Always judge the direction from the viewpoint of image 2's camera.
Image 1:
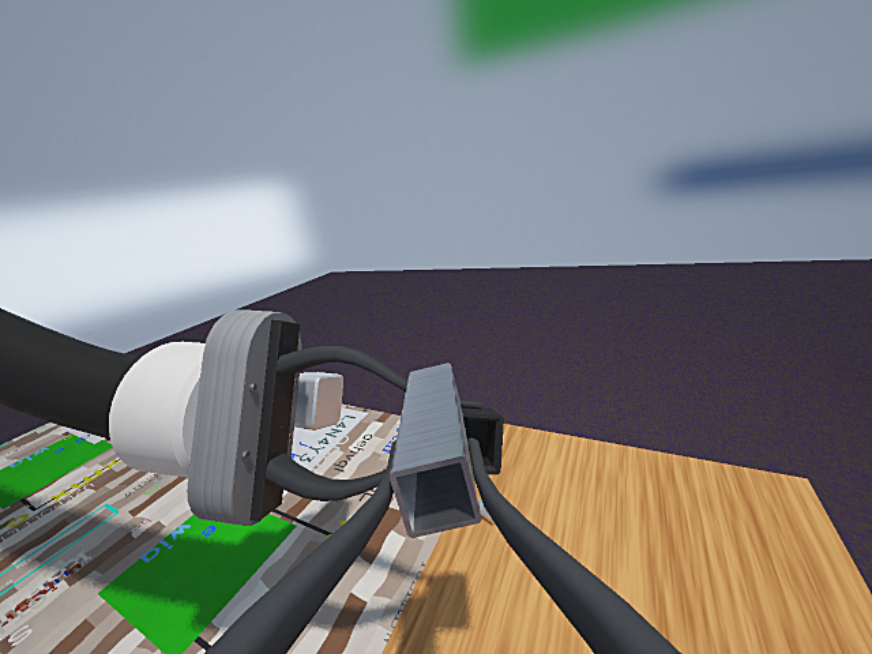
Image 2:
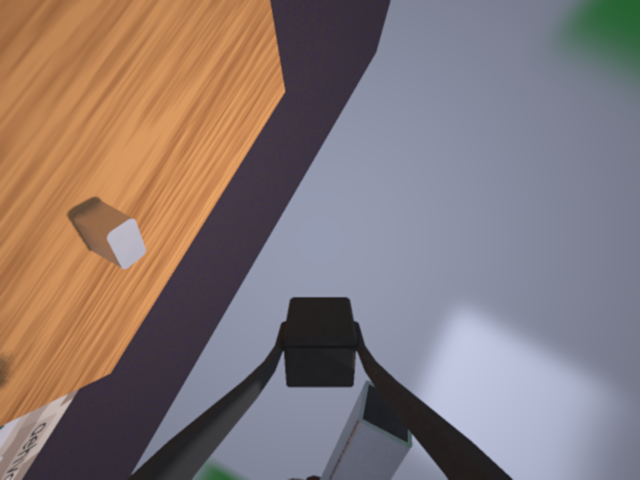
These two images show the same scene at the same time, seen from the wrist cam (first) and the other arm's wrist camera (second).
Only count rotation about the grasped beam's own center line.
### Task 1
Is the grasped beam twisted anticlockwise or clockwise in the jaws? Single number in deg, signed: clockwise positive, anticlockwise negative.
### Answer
13
